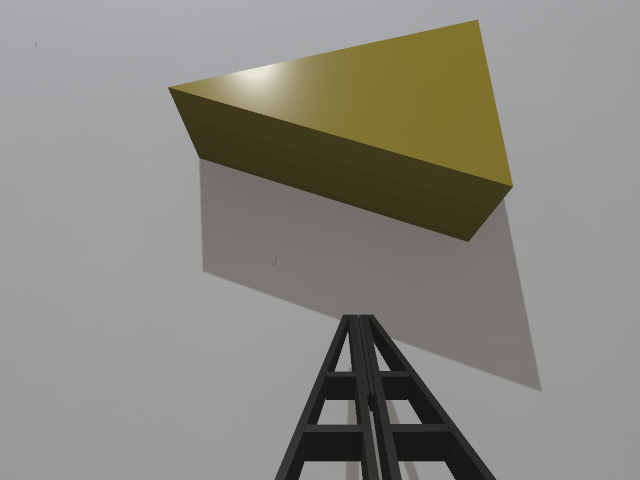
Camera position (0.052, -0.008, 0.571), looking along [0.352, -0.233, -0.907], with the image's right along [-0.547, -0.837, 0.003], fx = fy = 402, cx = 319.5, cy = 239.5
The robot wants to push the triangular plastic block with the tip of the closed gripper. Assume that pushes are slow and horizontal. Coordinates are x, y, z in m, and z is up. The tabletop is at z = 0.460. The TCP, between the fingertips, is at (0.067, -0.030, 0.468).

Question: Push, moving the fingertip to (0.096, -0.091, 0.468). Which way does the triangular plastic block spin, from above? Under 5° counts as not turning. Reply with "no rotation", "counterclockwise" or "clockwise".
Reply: counterclockwise

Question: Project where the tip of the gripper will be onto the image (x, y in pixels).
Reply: (462, 141)

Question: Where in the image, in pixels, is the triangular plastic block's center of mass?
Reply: (376, 130)

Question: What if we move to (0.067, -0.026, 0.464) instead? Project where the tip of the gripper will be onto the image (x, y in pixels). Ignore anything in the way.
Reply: (346, 331)

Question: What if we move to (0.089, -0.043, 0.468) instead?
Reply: (351, 231)

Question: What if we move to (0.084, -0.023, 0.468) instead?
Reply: (302, 281)

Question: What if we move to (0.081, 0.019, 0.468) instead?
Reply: (162, 384)
